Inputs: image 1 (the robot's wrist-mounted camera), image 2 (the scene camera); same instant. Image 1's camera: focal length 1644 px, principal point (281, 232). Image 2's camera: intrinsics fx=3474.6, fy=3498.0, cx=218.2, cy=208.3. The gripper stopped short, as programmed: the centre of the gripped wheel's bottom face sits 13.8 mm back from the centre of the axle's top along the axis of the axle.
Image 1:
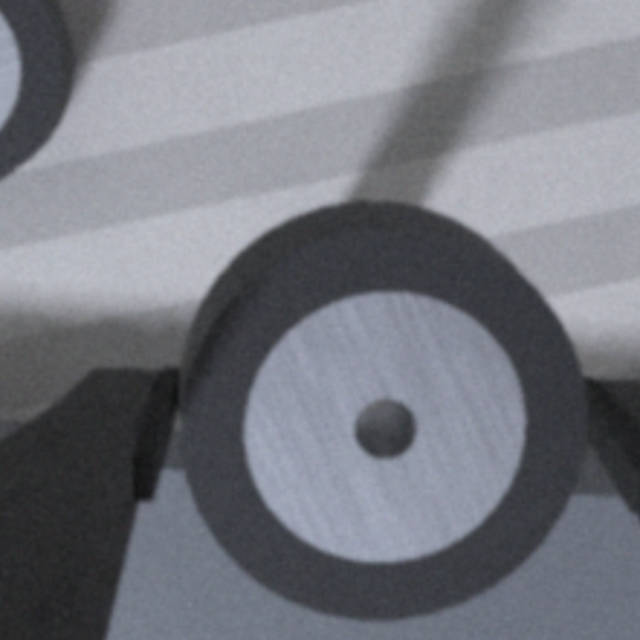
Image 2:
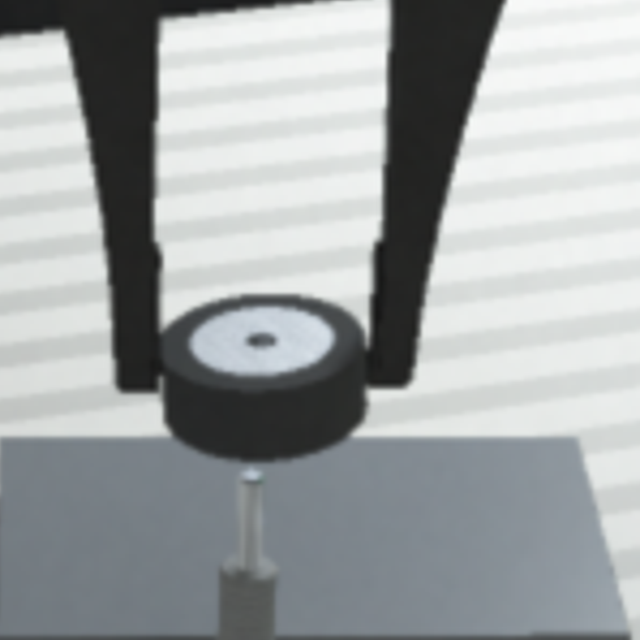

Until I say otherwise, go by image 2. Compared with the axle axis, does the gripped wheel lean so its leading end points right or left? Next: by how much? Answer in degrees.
right, 4.6°

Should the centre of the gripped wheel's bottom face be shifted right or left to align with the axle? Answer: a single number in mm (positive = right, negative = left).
-2.2

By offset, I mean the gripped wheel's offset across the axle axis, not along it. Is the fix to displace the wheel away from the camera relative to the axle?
Yes

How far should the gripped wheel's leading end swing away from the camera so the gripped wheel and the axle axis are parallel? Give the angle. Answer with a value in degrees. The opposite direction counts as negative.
1.1

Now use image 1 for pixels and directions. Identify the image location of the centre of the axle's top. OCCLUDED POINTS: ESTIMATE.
(380, 364)

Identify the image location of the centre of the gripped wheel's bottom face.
(366, 383)

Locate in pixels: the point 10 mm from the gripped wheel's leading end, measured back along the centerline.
(379, 413)

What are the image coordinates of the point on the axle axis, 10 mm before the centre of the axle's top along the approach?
(385, 389)

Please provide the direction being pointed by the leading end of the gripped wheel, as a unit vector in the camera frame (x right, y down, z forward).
[-0.06, -0.19, 0.98]

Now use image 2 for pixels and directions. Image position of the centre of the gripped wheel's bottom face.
(265, 413)

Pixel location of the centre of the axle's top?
(251, 475)

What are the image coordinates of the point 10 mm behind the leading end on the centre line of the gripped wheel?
(263, 363)

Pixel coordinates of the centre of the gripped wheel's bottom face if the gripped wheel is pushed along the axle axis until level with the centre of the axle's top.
(263, 479)

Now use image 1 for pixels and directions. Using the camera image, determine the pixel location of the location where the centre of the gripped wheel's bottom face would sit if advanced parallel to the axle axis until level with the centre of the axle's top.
(362, 350)
